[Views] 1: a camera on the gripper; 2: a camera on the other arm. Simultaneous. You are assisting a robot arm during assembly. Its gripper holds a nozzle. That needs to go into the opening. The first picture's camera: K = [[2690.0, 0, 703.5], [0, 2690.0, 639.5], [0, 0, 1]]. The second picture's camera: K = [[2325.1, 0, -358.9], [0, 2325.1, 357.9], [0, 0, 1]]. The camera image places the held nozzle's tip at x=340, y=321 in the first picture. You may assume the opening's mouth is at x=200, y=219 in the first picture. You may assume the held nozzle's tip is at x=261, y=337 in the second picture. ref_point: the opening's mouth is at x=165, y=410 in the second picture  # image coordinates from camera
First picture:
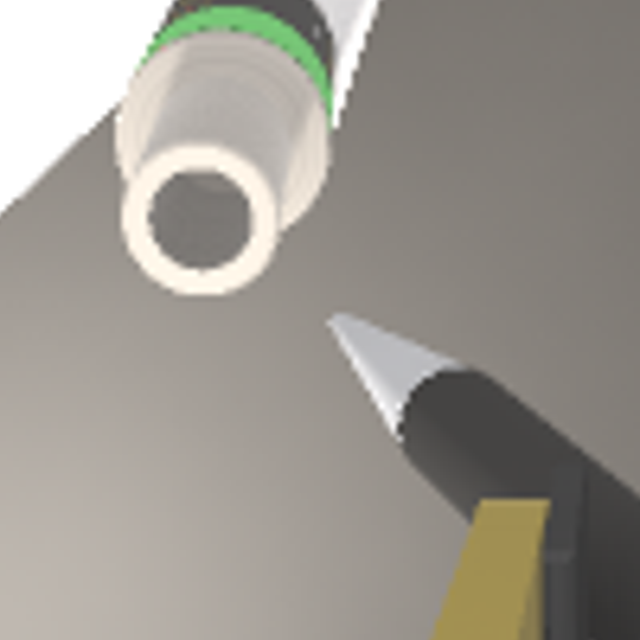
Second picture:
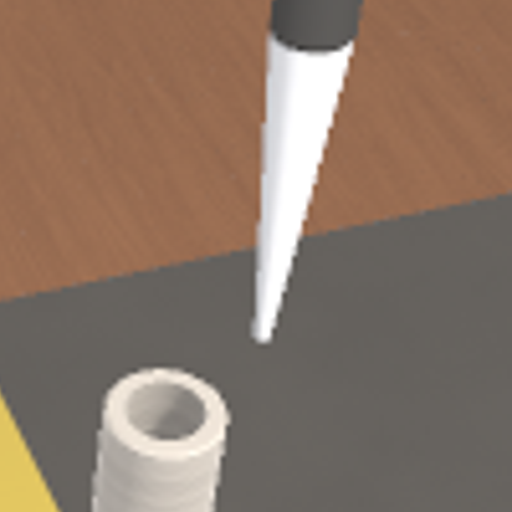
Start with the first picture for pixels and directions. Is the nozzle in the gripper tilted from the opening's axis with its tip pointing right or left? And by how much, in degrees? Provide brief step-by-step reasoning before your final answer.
Tip at x=340, y=321
50 mm back along its center line: x=486, y=452
If it were straight, that would be at x=335, y=470
The difference has a component of 151.7 px right
At about 12.85 px/mm, that's 151.7 / 12.85 = 11.8 mm
Its tail end leans asin(11.8 / 50) = 14° that way, so its tip points left
=> left, 14 degrees
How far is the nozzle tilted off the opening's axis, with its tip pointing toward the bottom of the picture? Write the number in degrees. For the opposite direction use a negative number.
+1
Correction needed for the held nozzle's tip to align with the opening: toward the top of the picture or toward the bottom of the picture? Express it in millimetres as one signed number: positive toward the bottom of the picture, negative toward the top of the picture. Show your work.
Tip at x=340, y=321, opening at x=200, y=219
Gap along the axis ≈ 2.6 mm
Pushed straight in, it lands at x=340, y=315
Its miss has a component of 99.3 px toward the bottom of the picture
Scale that way ≈ 10.38 px/mm
Offset = 99.3 / 10.38 = 9.6 mm
=> -9.6
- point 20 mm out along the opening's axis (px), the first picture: x=188, y=264
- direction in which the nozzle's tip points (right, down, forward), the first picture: [-0.35, -0.31, 0.88]
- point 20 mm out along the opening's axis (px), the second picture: x=182, y=292
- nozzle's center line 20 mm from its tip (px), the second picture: x=285, y=194
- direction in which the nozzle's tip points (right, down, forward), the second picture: [0.00, 0.84, 0.54]
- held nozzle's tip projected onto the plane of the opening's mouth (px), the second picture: x=258, y=352
